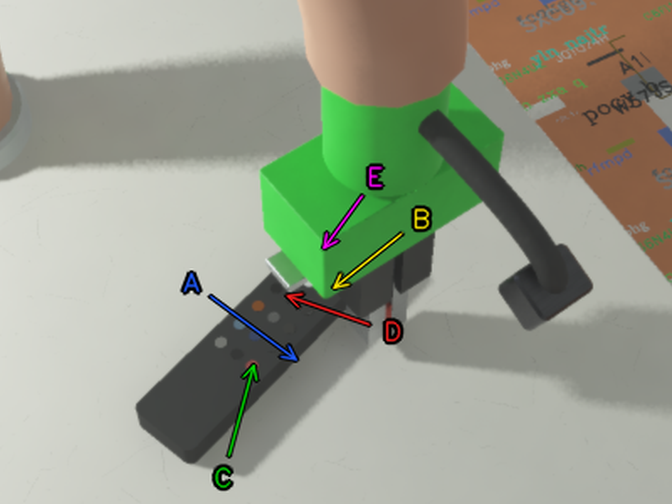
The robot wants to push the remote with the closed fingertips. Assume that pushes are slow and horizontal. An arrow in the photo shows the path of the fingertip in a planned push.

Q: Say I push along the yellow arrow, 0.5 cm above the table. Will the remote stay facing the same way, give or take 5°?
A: Yes
